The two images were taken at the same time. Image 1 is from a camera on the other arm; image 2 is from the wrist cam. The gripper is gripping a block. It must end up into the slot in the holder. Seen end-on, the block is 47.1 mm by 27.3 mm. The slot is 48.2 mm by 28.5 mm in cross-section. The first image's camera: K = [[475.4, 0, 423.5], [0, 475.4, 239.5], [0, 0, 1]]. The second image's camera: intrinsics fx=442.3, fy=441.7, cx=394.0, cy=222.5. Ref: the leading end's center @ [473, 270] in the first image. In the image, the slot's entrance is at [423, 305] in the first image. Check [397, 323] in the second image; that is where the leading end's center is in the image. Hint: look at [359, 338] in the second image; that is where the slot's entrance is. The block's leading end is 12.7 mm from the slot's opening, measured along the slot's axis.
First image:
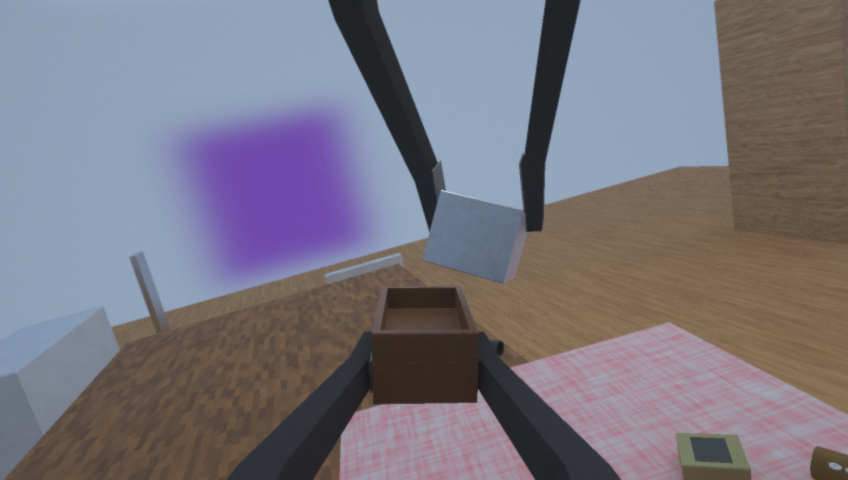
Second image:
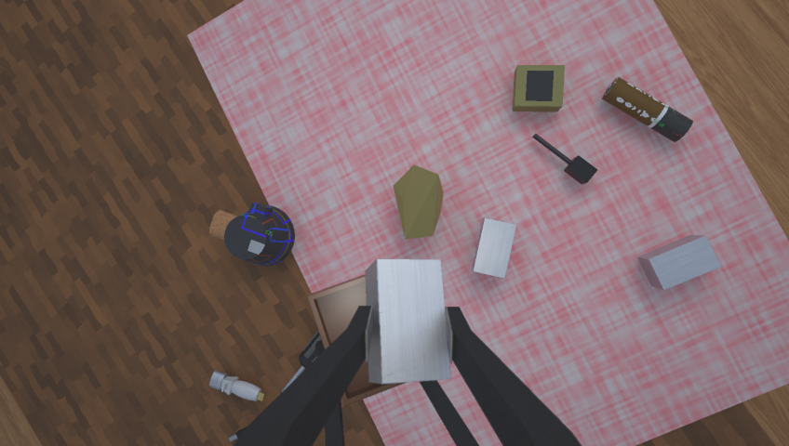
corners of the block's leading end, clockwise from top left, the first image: [422, 260], [451, 260], [514, 278], [503, 284]
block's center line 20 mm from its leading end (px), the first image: [487, 217]
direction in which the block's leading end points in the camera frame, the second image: [-0.26, 0.30, 0.92]
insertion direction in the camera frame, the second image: [-0.06, 0.09, 0.99]
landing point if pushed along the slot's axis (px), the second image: [395, 319]
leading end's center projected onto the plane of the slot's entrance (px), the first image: [472, 303]
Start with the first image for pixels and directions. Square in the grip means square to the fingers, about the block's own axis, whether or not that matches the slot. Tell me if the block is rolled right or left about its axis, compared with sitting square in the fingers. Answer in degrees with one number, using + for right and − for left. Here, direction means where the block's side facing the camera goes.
4
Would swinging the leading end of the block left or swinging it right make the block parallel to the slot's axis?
right
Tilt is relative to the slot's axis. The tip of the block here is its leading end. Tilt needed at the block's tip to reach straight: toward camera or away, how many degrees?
Away, 9°
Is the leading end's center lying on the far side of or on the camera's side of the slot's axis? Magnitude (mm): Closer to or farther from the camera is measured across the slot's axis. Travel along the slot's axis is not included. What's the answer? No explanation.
far side, 3.8 mm
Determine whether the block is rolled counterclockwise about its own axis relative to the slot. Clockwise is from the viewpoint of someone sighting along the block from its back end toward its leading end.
no
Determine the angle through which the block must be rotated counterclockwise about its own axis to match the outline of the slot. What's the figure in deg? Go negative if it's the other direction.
18
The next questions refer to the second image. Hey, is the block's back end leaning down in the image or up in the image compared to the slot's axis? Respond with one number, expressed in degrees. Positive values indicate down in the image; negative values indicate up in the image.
-12
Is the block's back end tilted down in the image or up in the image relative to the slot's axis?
up
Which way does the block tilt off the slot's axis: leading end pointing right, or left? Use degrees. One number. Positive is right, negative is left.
-12
